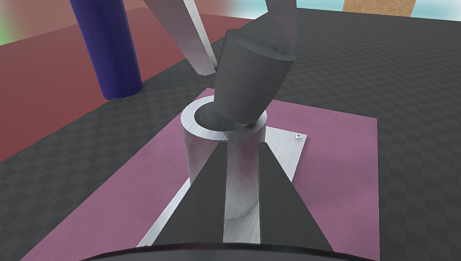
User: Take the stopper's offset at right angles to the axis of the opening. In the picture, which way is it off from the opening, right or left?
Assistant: right
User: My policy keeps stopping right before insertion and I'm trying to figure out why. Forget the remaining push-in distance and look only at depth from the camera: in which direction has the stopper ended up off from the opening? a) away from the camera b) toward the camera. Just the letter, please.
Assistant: b
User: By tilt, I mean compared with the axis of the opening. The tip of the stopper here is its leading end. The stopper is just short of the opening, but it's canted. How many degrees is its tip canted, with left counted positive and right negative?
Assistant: +19°
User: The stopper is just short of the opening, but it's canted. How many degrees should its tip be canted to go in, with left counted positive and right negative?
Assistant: -19°
